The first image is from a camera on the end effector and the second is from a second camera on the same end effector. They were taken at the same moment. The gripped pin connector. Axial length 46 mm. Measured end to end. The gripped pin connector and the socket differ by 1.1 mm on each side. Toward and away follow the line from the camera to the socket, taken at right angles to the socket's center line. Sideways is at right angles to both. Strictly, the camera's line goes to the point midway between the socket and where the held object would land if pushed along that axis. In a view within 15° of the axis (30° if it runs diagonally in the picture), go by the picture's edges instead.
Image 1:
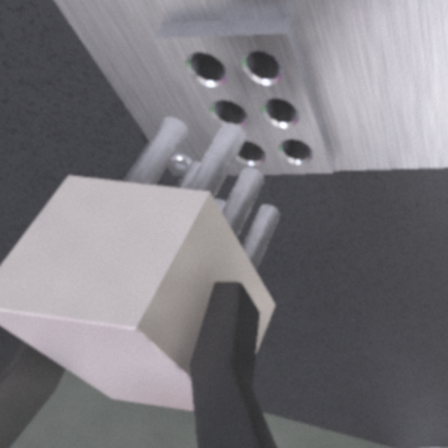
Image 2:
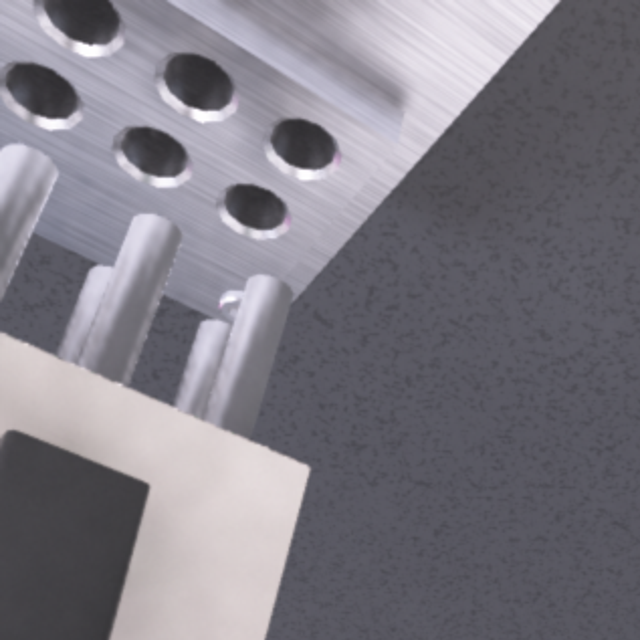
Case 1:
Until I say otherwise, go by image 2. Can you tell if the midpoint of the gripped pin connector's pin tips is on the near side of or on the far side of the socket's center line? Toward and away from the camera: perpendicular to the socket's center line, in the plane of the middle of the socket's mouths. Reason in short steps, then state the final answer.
Image 2: tip at (134, 256), socket at (174, 123)
Image 1: tip at (227, 172), socket at (254, 114)
Let g be the gap along the axis, d the offset away from image 2's camera, and s the offset to the right in image 2
s ≈ 0.9 mm
In image 2 it looks 13.8 mm out along the axis: 0.68 g + 0.74 d = 13.8
In image 1 it looks -1.6 mm across the axis (right is positive): -0.76 d + 0.65 s = -1.6
Solving: g = 17.2 mm, d = 2.9 mm
Final answer: Far side
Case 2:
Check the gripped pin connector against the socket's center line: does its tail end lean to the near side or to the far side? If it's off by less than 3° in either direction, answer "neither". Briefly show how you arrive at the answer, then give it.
If it were straight, the gripped pin connector would be seen about 49° from end-on
It's seen about 57° from end-on
Its tail end leans 57 - 49 = 8° to the far side, so its tip points to the near side
Final answer: Far side
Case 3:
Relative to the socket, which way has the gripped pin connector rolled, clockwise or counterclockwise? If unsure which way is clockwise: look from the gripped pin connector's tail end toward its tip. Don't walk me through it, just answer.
Clockwise
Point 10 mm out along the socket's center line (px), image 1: (245, 143)
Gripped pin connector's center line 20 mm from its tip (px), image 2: (69, 424)
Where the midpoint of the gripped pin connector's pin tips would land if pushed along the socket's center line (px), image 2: (175, 145)
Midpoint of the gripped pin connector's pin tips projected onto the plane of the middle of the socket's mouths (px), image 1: (245, 118)
